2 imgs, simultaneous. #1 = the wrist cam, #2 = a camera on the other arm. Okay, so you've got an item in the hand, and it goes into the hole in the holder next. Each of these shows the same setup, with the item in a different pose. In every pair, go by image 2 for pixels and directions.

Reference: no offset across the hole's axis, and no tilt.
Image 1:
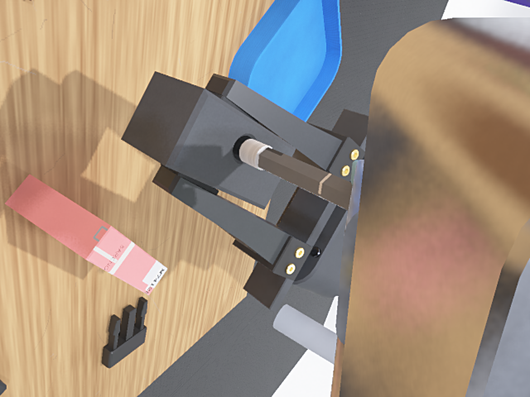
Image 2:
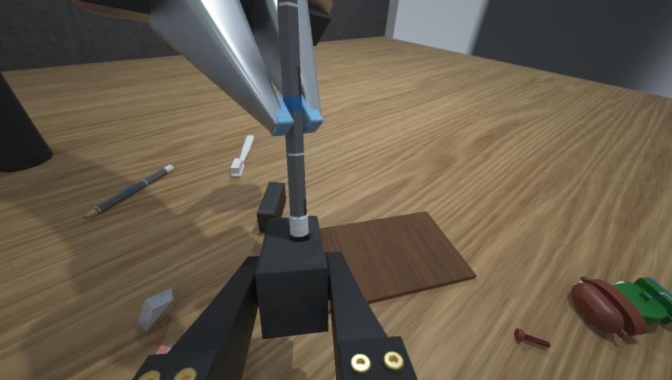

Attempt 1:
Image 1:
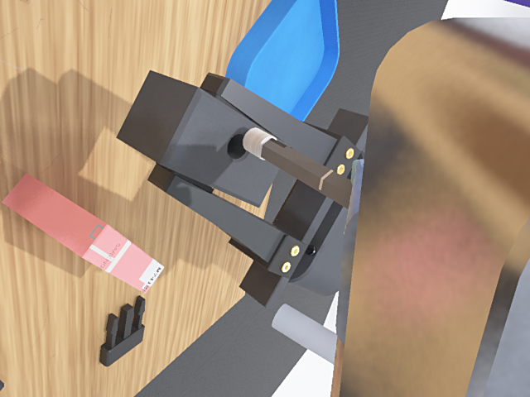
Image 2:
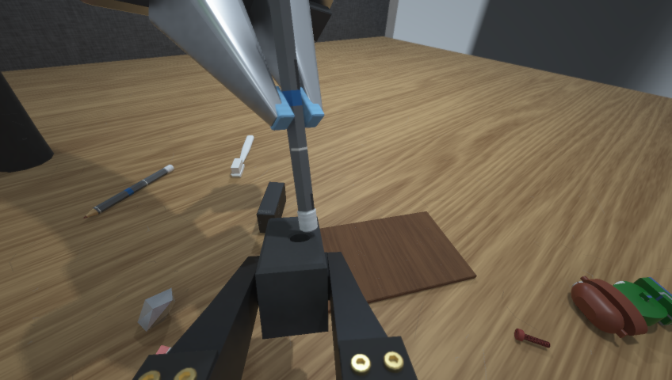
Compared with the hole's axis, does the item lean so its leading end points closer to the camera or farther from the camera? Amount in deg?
farther, 1°
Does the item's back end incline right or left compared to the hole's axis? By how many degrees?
left, 5°

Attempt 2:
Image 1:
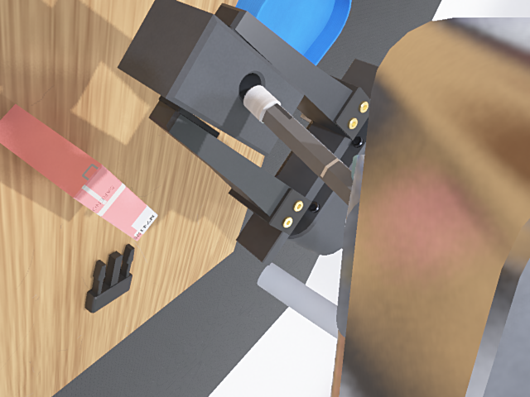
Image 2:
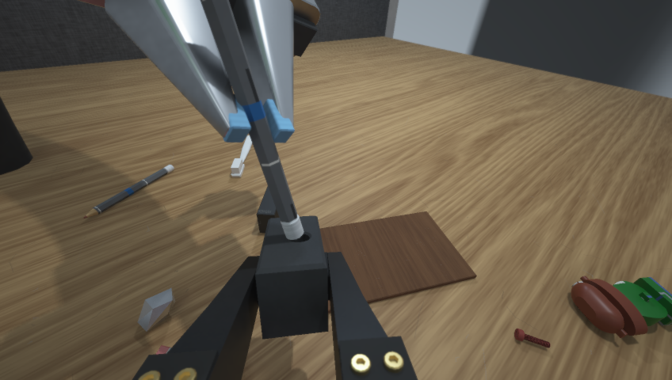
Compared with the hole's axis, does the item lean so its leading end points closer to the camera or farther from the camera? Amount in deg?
farther, 10°
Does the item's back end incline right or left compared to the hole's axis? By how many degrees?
left, 12°

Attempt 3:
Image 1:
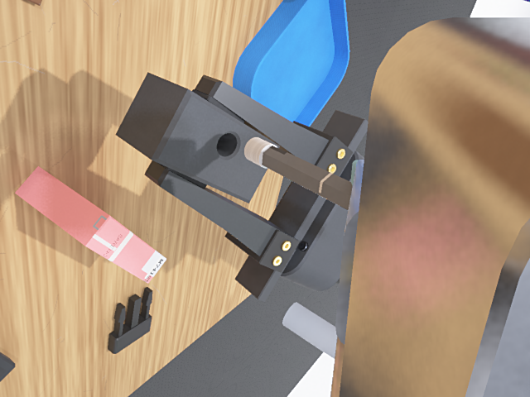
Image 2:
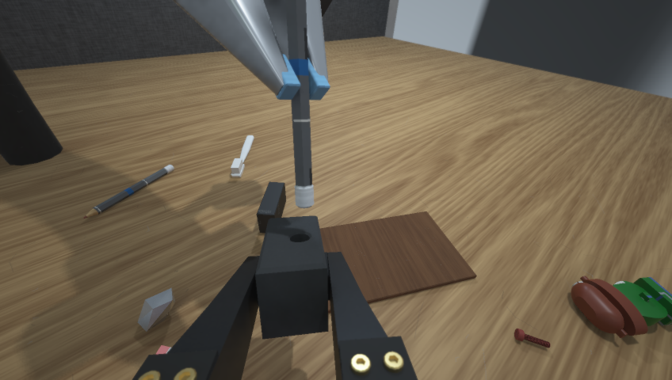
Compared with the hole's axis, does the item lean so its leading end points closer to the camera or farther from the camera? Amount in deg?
0°
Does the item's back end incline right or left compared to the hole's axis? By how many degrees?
0°

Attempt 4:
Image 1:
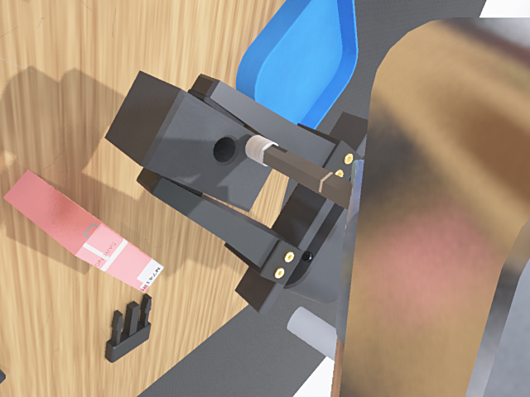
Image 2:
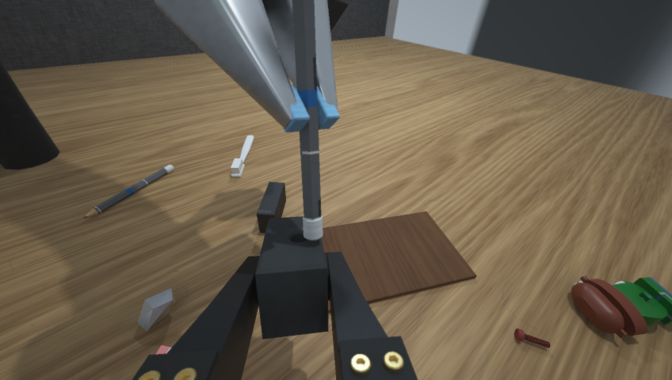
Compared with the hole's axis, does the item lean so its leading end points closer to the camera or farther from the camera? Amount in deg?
farther, 1°
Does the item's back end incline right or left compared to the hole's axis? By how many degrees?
0°

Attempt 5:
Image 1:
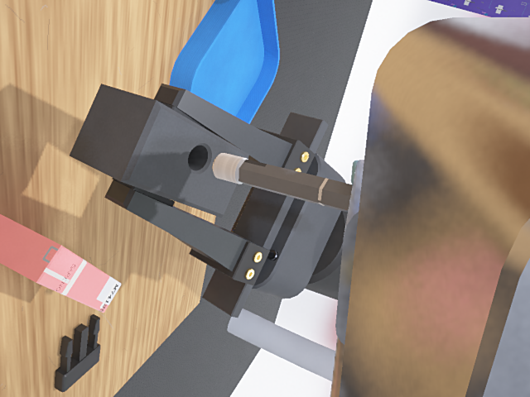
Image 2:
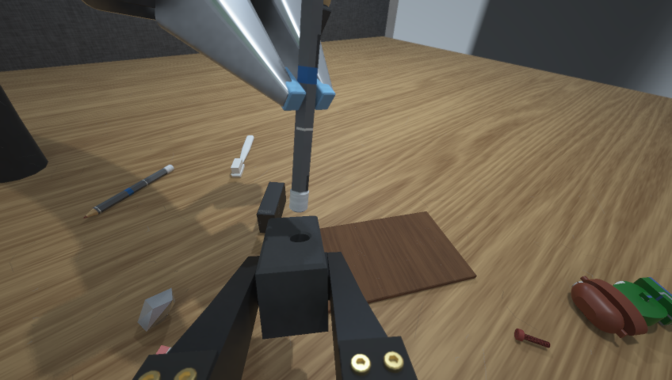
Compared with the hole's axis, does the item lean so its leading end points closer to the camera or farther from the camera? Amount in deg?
farther, 8°
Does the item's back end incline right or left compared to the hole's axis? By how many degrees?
right, 6°
